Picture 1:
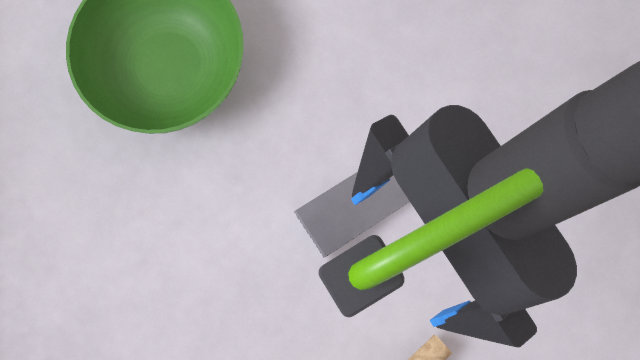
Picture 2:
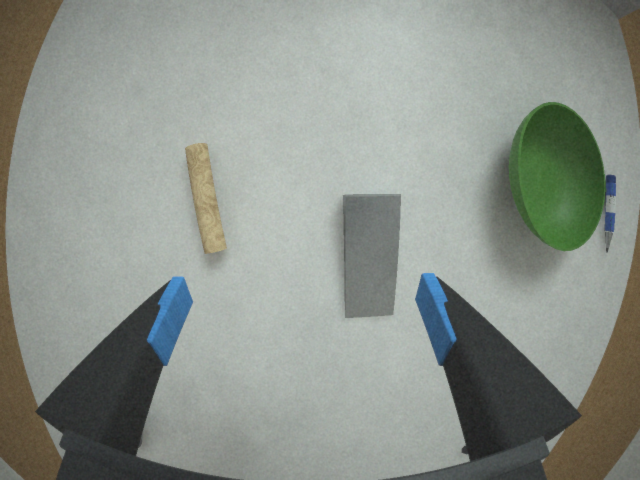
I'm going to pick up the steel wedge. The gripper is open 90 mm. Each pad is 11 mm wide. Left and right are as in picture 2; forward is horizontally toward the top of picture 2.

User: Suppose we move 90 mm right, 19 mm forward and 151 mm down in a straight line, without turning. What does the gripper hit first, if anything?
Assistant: The steel wedge
